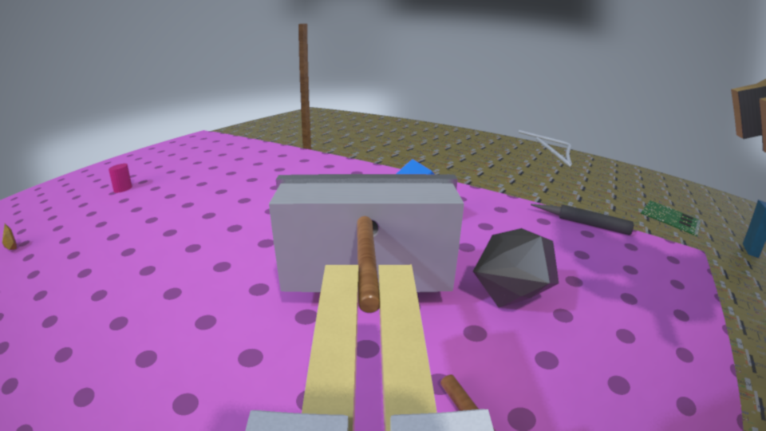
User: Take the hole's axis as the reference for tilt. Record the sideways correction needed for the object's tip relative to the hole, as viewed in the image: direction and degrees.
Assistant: Right, 2°
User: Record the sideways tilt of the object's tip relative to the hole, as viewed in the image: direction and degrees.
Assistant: Left, 2°
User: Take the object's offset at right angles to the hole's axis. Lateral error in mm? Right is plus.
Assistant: -3 mm
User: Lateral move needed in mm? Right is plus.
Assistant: 3 mm
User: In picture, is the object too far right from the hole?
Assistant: No
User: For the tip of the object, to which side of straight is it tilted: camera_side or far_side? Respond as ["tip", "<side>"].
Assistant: ["tip", "far_side"]
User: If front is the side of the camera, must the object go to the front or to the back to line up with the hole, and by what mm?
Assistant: To the back, 3 mm.
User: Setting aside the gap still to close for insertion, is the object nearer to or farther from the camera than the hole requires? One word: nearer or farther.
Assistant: nearer
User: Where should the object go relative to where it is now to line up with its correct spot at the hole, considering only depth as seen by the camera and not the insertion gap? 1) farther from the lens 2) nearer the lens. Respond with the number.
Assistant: 1
